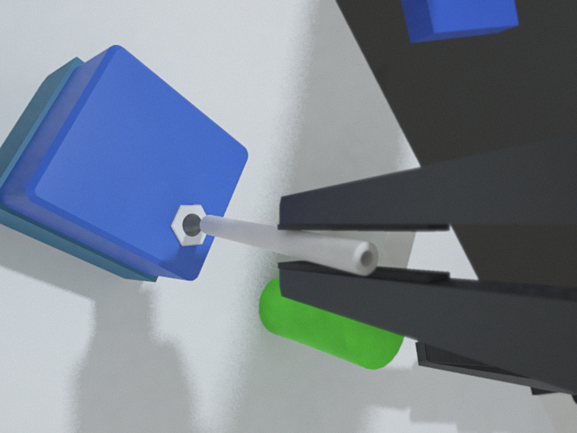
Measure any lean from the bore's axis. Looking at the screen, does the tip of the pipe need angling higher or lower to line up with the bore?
Lower

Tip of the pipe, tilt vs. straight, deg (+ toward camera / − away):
-12.5°

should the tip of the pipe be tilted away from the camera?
no

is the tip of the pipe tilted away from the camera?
yes
